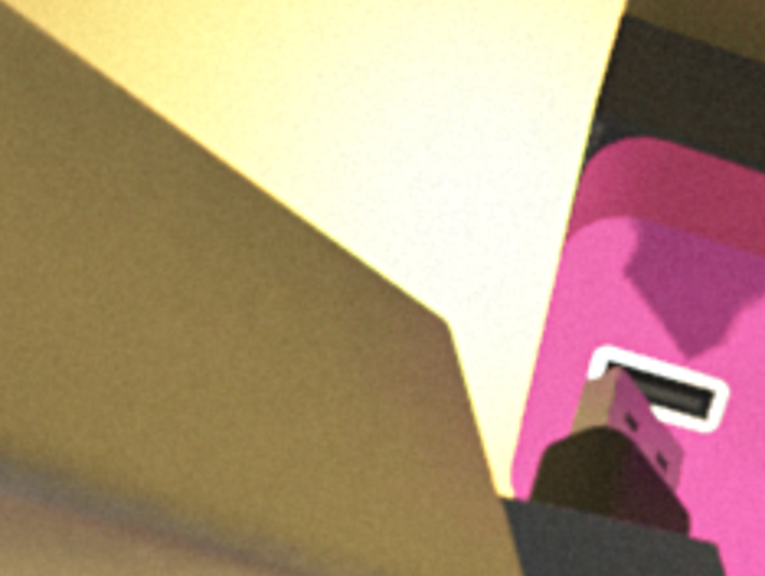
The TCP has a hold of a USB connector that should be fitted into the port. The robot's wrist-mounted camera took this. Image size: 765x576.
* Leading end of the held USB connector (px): (636,416)
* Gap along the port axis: 10.2 mm
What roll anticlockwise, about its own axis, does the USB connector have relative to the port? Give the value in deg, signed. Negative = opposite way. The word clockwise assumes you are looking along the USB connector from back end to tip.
-43
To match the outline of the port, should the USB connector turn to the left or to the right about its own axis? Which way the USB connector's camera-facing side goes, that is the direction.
Left
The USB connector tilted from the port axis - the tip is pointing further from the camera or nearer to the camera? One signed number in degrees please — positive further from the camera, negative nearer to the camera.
-1
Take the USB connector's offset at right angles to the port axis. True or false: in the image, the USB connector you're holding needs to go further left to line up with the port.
False
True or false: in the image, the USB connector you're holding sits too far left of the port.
True
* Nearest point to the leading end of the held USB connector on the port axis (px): (647,446)
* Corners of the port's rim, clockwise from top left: (606,356), (718,389), (707,423), (596,391)
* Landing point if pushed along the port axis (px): (646,360)
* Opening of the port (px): (657,390)
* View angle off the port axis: 35 deg
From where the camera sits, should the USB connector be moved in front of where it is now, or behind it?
behind
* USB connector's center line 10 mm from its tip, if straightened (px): (624,475)
